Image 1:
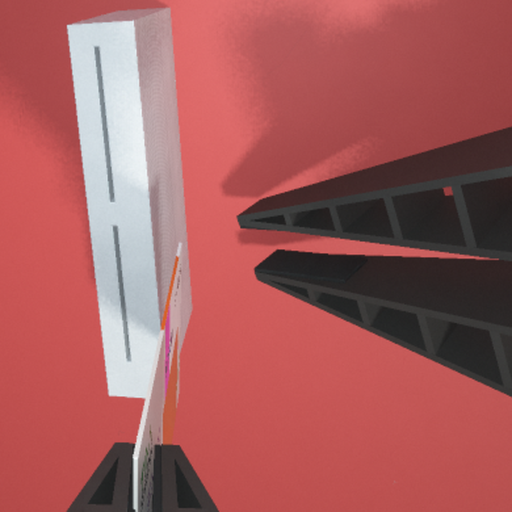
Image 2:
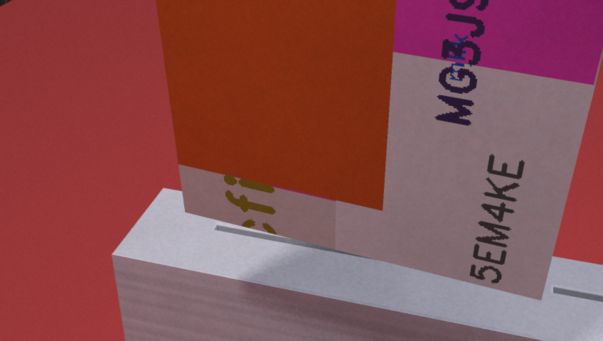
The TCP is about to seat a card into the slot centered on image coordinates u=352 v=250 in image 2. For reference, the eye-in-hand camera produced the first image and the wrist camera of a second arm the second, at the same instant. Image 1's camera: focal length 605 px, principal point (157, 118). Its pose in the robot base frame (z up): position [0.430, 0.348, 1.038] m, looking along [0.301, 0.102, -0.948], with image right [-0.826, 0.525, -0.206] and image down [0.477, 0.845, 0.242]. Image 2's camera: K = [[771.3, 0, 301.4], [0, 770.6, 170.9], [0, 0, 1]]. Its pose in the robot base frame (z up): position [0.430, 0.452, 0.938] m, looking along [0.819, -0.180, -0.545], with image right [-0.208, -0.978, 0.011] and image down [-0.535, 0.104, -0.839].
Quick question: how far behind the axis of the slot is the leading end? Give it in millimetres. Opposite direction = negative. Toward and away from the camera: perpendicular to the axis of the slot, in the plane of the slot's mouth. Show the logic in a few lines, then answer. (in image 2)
Image 2: leading end at (351, 252), slot at (352, 250)
Image 1: leading end at (179, 319), slot at (121, 296)
Let g be the gap along the axis, d the offset away from image 2's camera, and s the offset to the right in image 2
s ≈ -0.1 mm
In image 2 it looks -0.2 mm out along the axis: 0.78 g + 0.63 d = -0.2
In image 1 it looks 19.8 mm across the axis (right is positive): -0.77 d - 0.64 s = 19.8
Solving: g = 20.4 mm, d = -25.6 mm
=> -25.6

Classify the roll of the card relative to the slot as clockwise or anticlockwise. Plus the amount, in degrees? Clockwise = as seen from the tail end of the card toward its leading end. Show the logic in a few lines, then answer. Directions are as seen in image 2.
Across its leading end, its midline runs from (194, 213) to (530, 296)
Matched to the slot, that would run from (188, 222) to (532, 285)
So it's rolled about 5° clockwise
=> Clockwise, 5 degrees

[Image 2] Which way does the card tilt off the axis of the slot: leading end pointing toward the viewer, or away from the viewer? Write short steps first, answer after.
If it were straight, the card would be seen about 51° from end-on
It's seen about 47° from end-on
Its tail end leans 51 - 47 = 4° toward the viewer, so its leading end points away from the viewer
=> Away

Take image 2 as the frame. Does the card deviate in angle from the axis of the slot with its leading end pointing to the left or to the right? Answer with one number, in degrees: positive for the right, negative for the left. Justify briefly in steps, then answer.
Leading end at (351, 252)
30 mm back along its center line: (357, 72)
If it were straight, that would be at (362, 64)
The difference has a component of 4.3 px to the left
At about 8.13 px/mm, that's 4.3 / 8.13 = 0.5 mm
Its tail end leans asin(0.5 / 30) = 1° that way, so its leading end points to the right
=> 1
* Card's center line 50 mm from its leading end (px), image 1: (159, 434)
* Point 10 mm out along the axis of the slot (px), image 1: (114, 311)
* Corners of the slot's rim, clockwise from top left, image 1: (112, 228), (117, 228), (130, 361), (126, 360)
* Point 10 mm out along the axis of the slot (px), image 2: (354, 207)
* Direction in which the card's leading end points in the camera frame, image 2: [0.01, 0.80, 0.61]
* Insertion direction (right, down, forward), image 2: [-0.01, 0.84, 0.54]
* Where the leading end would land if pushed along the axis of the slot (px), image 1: (189, 287)

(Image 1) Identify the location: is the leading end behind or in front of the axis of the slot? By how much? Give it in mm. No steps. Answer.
In front, 14.6 mm
